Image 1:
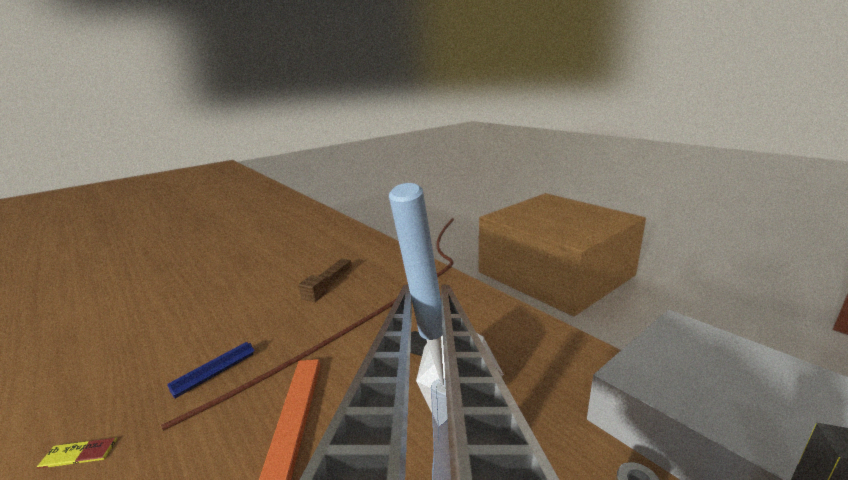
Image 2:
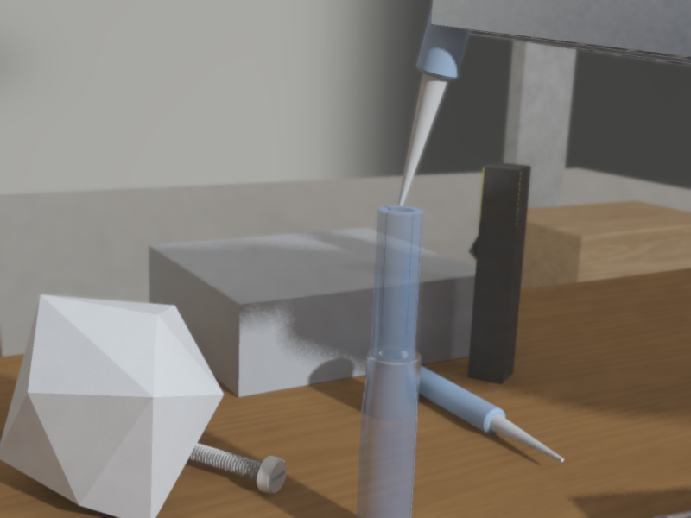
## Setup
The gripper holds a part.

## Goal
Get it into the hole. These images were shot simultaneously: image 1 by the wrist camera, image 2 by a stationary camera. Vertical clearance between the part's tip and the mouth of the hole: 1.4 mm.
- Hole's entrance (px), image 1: (444, 386)
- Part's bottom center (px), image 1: (442, 384)
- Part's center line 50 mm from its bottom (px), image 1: (426, 302)
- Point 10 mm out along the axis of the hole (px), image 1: (443, 368)
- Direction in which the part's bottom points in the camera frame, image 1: [0.14, 0.80, 0.58]
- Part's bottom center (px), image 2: (400, 204)
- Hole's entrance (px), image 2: (400, 209)
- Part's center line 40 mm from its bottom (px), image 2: (441, 52)
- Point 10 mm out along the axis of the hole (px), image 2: (402, 171)
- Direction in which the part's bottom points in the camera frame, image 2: [-0.23, 0.91, 0.35]
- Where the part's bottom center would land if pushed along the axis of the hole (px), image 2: (399, 210)
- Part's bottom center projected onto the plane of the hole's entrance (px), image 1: (442, 386)
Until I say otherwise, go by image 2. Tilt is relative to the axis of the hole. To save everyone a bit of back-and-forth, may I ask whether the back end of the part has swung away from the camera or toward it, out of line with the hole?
Toward
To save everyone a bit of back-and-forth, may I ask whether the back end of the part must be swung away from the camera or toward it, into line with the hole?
Away
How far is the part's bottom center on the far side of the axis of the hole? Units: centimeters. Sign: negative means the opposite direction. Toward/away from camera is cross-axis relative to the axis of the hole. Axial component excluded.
-0.06
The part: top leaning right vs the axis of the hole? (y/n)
Yes
